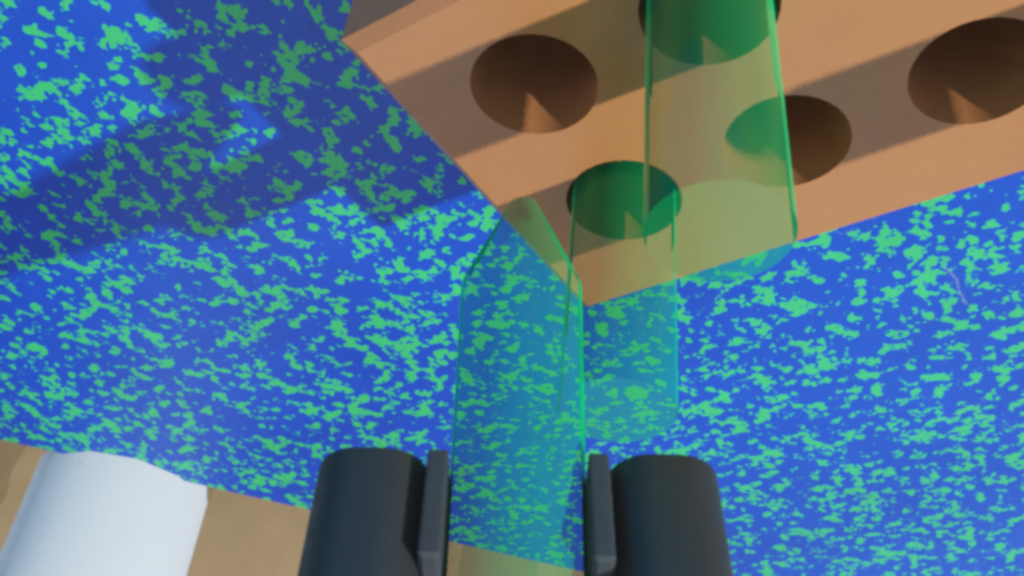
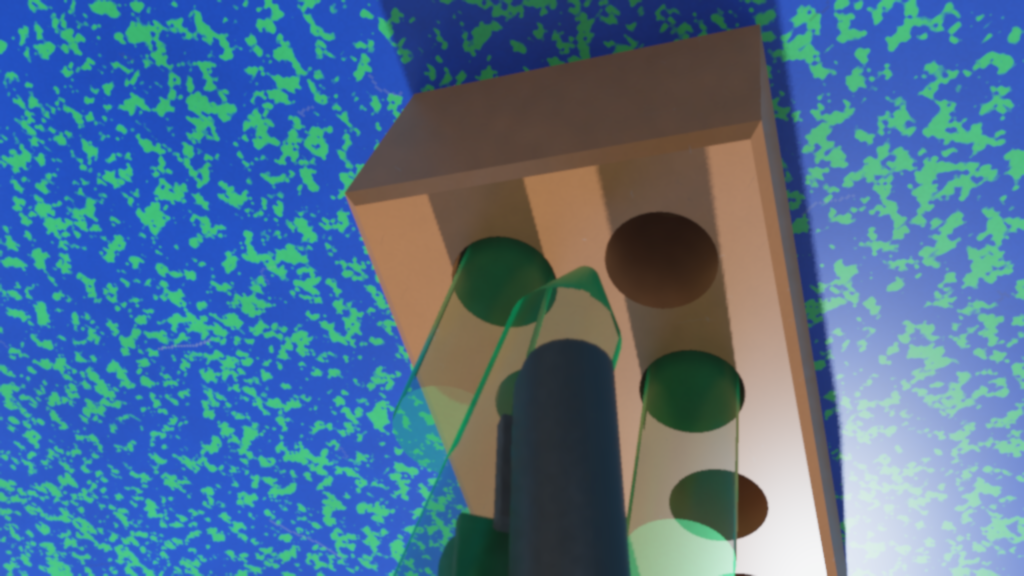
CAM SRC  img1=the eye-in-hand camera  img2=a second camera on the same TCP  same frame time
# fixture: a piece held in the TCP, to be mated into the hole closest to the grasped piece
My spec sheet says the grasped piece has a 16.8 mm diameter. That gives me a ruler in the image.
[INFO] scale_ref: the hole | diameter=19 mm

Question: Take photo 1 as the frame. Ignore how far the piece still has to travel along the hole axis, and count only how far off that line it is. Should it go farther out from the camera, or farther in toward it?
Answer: Farther in toward the camera, 12 mm.

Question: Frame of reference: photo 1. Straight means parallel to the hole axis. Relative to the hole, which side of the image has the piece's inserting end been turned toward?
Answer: Left

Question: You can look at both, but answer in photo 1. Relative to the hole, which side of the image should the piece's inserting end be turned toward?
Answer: Right

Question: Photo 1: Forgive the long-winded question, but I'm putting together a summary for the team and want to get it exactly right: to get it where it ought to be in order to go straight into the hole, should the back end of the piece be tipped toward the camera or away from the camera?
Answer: Toward
